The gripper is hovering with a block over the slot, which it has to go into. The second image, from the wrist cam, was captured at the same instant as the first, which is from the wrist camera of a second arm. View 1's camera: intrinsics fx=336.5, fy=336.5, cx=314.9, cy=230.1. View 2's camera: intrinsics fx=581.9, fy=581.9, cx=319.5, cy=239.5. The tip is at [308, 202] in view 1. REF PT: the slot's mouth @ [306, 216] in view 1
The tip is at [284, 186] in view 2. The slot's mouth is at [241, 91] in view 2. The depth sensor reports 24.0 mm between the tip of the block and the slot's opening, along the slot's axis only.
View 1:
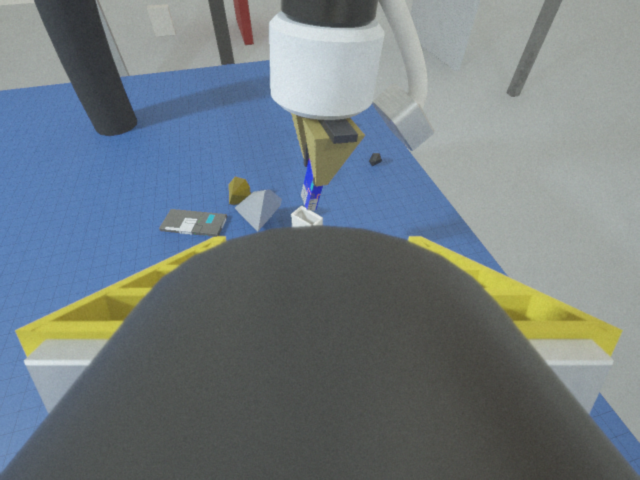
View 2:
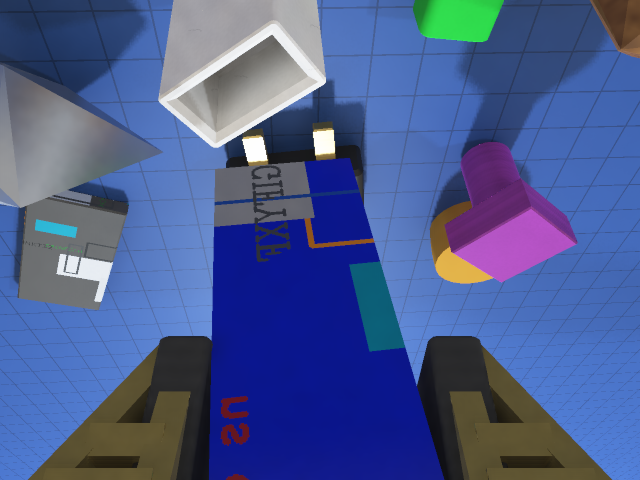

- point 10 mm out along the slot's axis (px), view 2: [241, 128]
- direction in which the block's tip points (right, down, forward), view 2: [-0.12, -0.65, 0.75]
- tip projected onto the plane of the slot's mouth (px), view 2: [280, 89]
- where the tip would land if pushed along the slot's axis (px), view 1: [309, 220]
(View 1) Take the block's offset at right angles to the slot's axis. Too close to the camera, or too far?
Too close.
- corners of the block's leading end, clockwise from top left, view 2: [215, 167], [349, 156], [348, 202], [222, 214]
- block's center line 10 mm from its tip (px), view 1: [310, 194]
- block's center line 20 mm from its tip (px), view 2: [296, 274]
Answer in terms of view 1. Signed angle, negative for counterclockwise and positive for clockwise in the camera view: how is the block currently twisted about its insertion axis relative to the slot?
34°
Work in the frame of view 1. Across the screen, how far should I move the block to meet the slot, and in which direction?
2 mm to the left
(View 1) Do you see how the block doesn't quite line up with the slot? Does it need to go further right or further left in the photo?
It needs to go further left.
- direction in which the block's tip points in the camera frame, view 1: [-0.20, 0.66, 0.72]
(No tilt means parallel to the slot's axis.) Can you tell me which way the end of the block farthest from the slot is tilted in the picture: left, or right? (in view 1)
Right
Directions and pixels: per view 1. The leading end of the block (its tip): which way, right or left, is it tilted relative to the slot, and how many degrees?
Left, 12°
